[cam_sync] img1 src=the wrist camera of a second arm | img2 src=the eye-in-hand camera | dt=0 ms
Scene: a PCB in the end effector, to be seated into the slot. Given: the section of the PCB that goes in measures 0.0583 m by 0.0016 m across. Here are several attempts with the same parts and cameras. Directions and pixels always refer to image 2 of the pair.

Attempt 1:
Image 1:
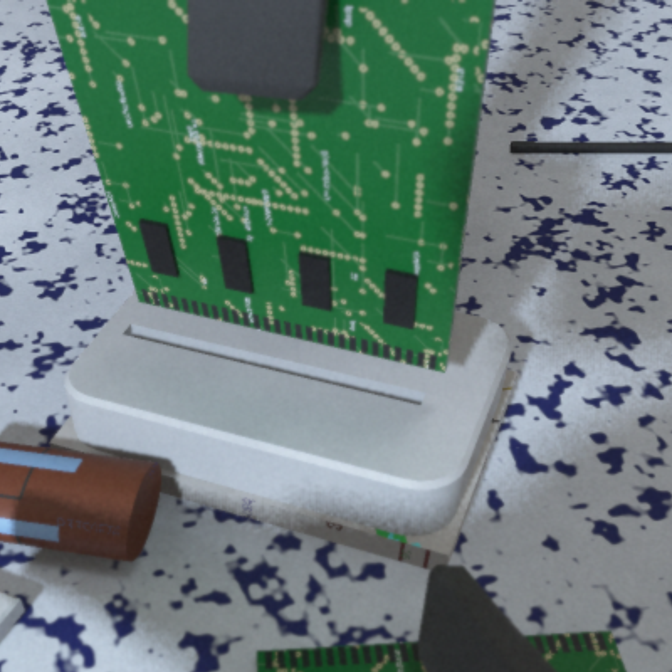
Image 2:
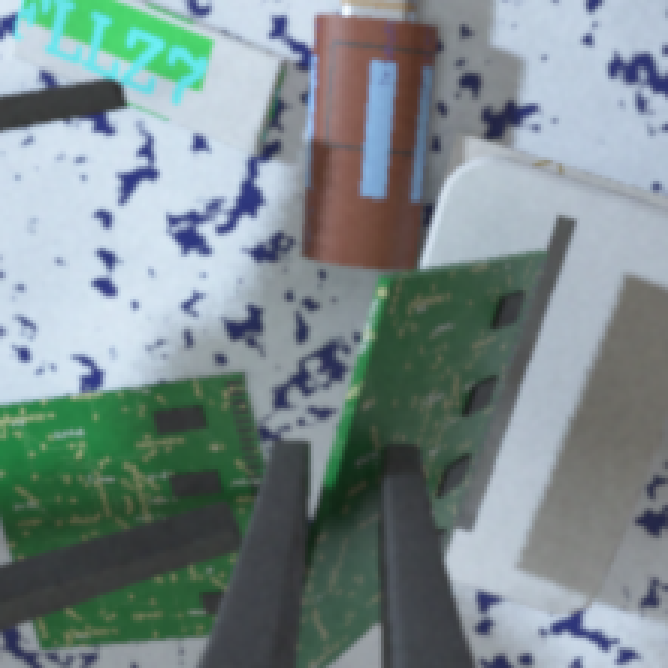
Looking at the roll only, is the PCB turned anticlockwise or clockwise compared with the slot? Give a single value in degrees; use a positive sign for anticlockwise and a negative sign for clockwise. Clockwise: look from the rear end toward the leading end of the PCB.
0
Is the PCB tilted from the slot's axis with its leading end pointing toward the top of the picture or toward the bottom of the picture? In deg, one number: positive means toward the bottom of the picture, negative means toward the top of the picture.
+4
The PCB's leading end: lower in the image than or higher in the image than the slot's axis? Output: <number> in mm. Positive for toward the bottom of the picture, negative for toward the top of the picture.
+4
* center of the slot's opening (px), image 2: x=512, y=383
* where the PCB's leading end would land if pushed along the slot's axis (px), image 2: x=494, y=402
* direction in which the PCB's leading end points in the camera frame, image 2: [0.38, -0.26, 0.89]
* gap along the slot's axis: 9 mm

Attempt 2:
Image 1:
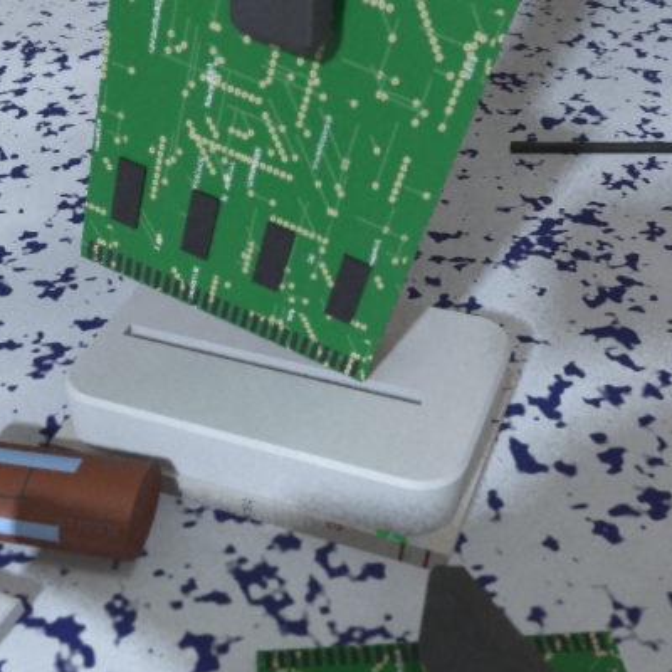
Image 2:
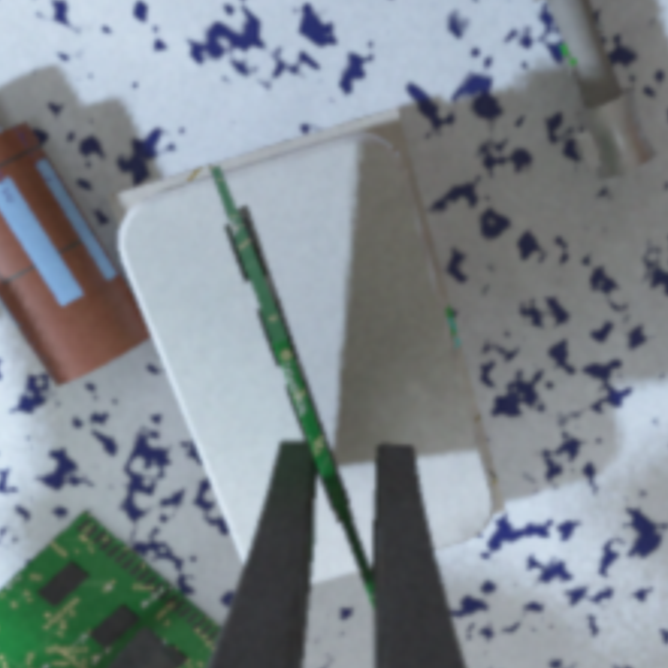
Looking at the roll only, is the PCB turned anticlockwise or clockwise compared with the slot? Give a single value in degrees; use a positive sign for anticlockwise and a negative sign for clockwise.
0
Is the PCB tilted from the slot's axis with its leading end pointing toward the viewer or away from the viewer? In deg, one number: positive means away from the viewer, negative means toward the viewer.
-6
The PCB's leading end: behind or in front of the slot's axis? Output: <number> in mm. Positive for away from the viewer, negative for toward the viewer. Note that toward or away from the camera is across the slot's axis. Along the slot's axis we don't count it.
-8
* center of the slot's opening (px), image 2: x=295, y=375
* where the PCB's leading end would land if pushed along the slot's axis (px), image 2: x=280, y=323
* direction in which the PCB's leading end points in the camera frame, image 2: [-0.26, -0.54, 0.80]
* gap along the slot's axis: 7 mm

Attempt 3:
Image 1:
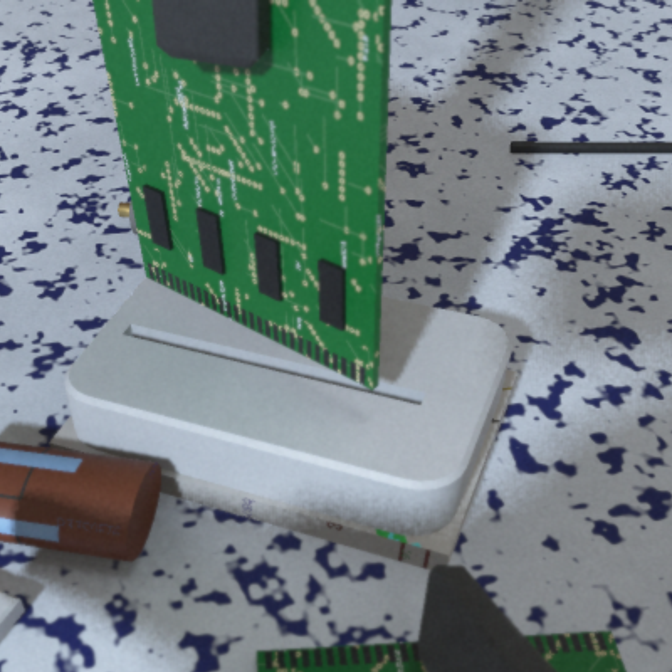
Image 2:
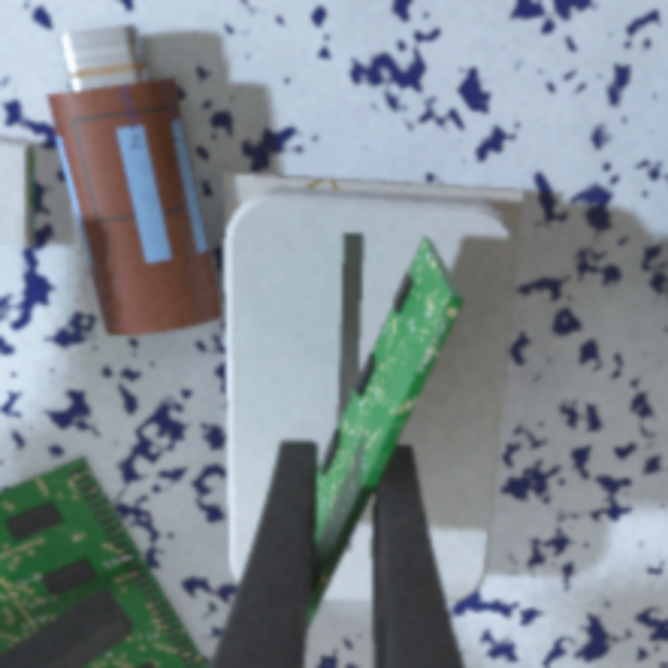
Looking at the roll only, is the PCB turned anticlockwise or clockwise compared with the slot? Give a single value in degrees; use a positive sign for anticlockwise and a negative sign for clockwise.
-21
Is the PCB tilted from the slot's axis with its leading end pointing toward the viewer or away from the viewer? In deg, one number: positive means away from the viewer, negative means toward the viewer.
+3
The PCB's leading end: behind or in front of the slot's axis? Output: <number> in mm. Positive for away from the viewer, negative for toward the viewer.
-4
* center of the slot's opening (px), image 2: x=347, y=402
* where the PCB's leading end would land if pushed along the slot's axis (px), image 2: x=357, y=383
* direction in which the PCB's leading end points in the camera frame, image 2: [-0.04, -0.35, 0.94]
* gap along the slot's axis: 6 mm

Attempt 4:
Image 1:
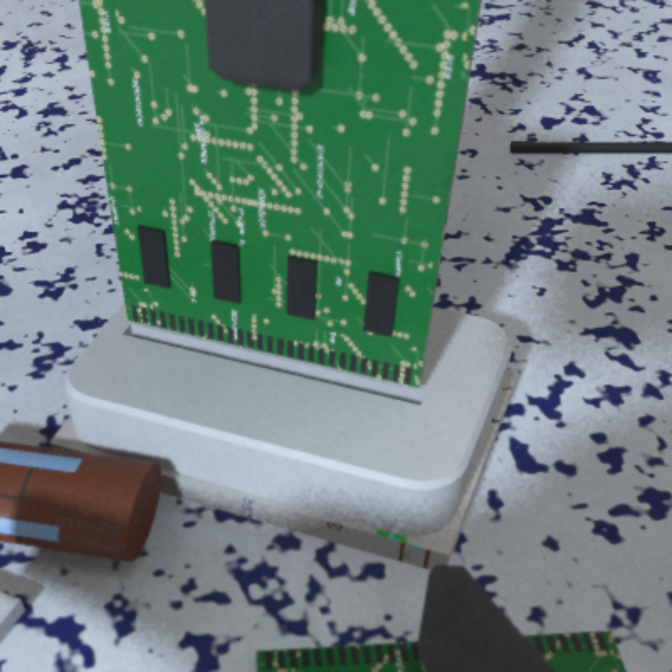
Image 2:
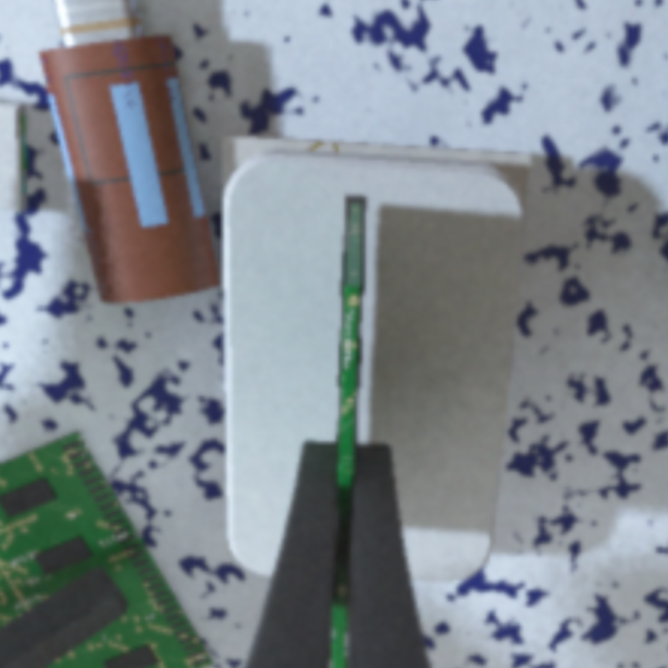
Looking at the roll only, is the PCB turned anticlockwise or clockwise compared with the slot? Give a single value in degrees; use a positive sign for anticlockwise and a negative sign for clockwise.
0
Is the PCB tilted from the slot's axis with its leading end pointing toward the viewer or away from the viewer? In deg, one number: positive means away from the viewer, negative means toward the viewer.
0
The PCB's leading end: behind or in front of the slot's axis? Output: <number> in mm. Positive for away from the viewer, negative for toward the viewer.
0
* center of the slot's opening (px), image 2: x=349, y=372
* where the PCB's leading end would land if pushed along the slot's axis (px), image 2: x=349, y=372
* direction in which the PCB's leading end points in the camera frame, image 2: [-0.05, -0.40, 0.91]
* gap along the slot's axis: 3 mm

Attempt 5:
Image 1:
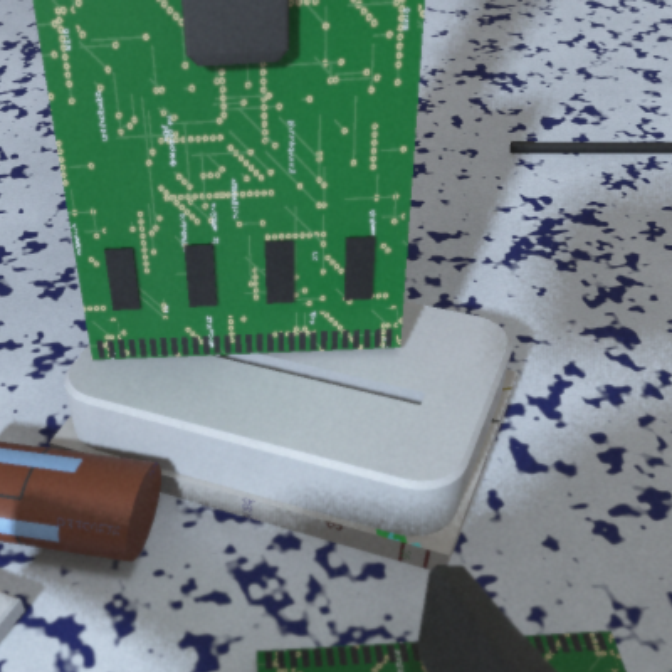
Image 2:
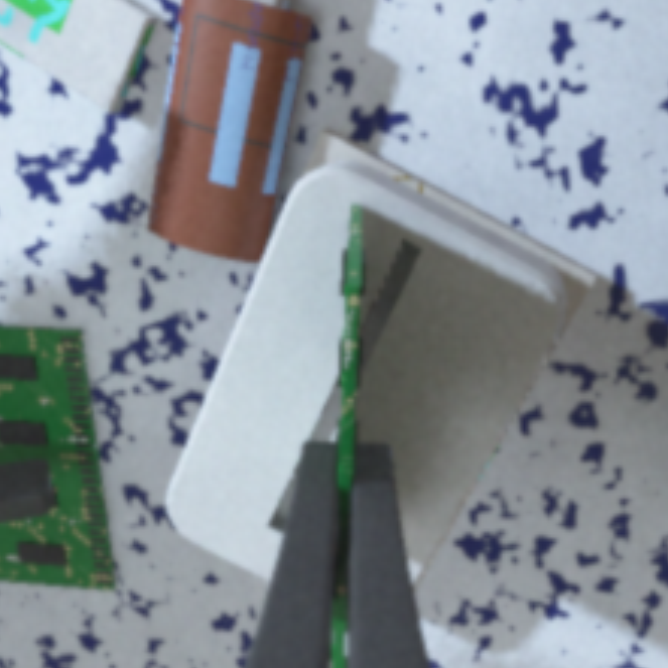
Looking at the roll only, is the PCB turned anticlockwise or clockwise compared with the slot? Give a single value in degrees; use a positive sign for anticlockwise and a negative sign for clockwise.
+23
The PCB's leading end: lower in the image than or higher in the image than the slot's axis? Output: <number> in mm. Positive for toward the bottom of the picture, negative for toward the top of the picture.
-4
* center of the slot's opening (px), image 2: x=339, y=397
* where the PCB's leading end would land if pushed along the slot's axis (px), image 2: x=350, y=375
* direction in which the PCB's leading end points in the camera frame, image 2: [-0.05, -0.40, 0.91]
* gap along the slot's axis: 1 mm
